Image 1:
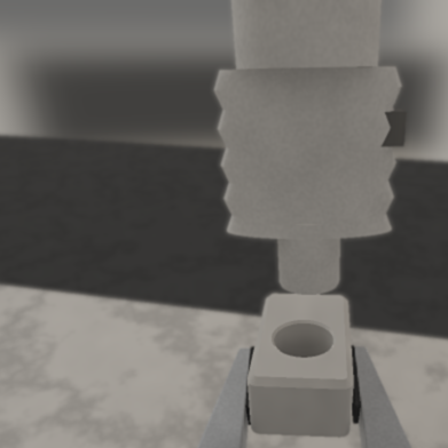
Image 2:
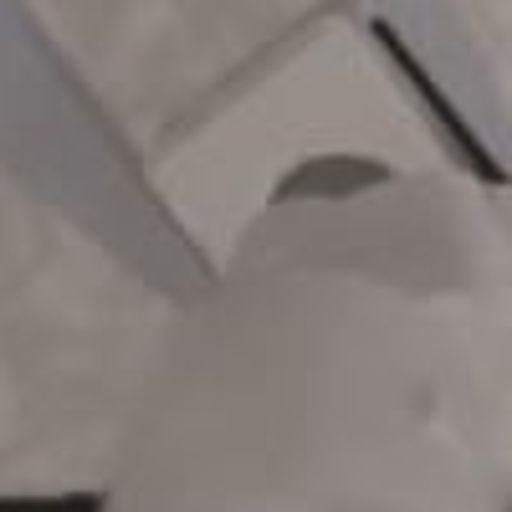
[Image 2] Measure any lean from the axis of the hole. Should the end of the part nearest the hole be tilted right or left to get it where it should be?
right

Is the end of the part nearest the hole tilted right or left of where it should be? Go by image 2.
left

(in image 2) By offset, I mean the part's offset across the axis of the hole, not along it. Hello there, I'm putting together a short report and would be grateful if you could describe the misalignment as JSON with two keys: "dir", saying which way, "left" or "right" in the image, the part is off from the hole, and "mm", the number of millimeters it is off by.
{"dir": "left", "mm": 1.9}

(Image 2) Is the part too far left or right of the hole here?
left

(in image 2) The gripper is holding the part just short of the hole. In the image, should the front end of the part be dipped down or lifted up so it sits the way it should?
down

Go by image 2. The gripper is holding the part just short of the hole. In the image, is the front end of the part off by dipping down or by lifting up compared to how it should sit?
up

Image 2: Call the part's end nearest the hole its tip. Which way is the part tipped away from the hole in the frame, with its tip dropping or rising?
rising
